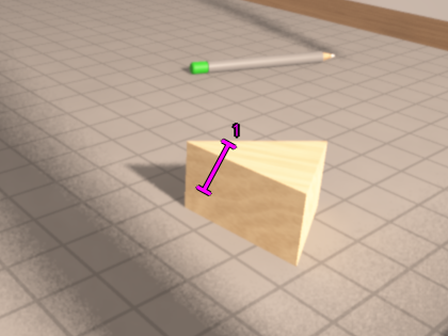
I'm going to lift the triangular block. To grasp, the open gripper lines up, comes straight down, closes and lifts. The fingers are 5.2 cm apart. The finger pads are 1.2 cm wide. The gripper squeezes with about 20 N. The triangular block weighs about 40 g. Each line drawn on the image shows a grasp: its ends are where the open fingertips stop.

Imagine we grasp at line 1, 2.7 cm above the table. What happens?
It's held firmly, and lifts cleanly.
